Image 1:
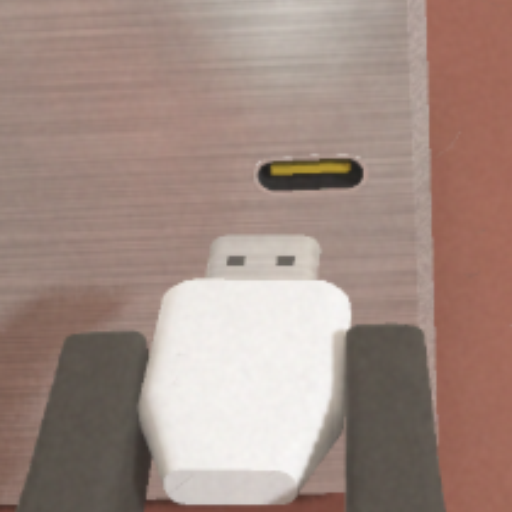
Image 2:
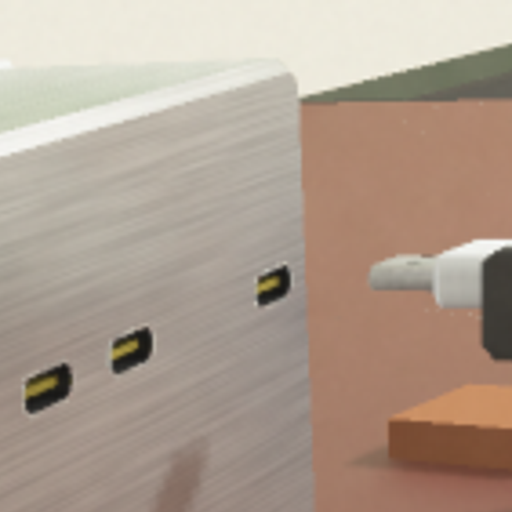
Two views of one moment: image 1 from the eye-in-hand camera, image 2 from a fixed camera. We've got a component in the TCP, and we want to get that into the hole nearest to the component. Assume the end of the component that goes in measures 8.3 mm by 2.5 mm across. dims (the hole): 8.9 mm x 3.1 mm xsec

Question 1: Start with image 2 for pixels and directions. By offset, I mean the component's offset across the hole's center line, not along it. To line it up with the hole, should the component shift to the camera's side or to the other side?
the other side
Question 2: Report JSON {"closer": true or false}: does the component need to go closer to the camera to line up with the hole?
{"closer": false}
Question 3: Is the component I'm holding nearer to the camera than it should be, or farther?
It's nearer than it should be.
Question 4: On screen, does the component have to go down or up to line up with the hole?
Down
